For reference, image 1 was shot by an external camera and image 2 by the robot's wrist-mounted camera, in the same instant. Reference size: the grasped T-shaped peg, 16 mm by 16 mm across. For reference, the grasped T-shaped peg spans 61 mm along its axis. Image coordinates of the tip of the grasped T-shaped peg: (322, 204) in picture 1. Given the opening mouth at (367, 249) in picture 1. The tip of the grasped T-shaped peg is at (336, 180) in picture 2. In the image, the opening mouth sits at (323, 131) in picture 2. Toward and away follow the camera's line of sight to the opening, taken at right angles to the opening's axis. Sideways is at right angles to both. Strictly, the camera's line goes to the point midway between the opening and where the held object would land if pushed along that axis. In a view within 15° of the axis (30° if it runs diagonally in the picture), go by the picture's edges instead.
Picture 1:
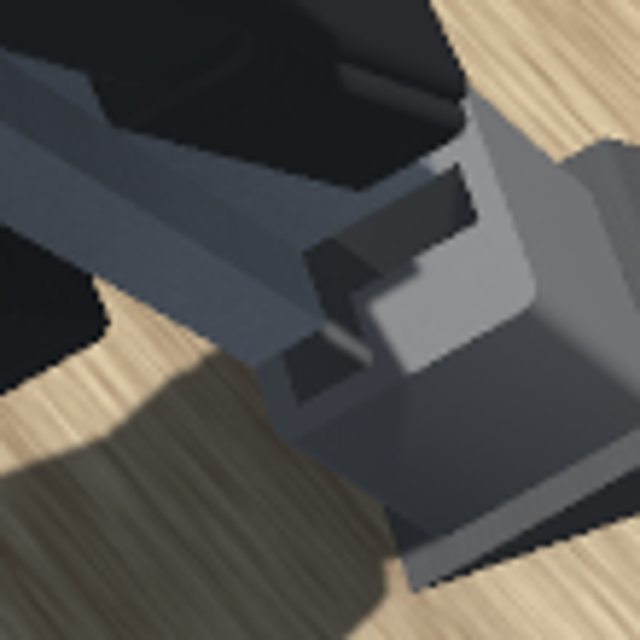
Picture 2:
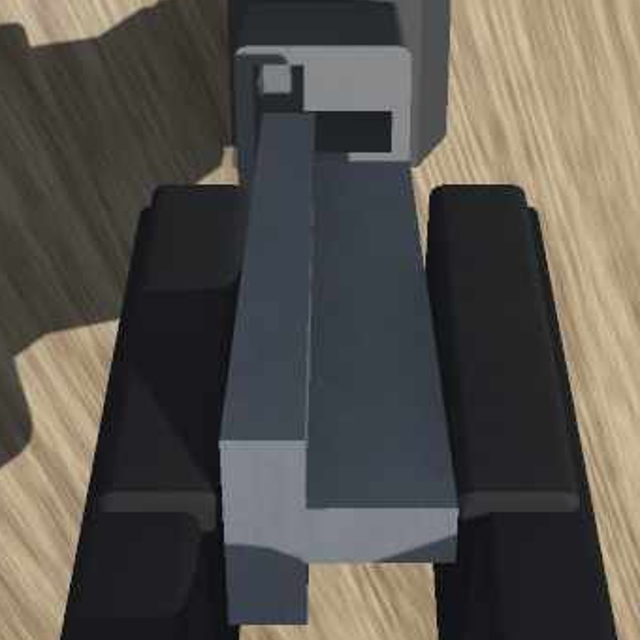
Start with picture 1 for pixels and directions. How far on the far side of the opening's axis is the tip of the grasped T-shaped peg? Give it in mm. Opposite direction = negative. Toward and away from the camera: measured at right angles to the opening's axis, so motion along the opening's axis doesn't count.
-3
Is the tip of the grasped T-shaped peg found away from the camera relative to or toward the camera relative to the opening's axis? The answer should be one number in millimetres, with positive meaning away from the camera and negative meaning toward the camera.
-3
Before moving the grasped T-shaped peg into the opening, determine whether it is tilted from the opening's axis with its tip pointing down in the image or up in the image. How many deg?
1.6° up
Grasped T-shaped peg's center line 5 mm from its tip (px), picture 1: (289, 182)
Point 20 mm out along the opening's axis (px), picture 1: (231, 144)
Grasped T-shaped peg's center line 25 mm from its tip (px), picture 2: (338, 288)
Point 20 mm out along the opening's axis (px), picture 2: (321, 190)
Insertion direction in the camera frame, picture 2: [0.00, -0.40, 0.92]
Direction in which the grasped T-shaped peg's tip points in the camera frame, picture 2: [-0.01, -0.46, 0.89]
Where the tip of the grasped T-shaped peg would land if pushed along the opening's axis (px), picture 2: (336, 148)
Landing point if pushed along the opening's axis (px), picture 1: (396, 261)
